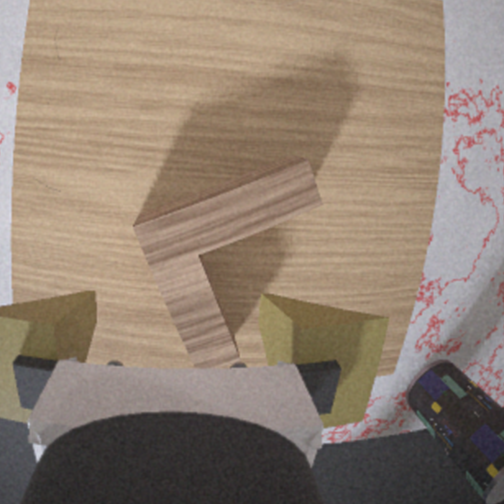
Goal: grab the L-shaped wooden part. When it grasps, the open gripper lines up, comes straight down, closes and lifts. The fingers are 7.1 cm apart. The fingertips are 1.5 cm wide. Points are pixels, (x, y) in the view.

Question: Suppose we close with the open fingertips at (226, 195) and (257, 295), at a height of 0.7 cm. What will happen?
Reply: A finger hits the L-shaped wooden part on the way in.
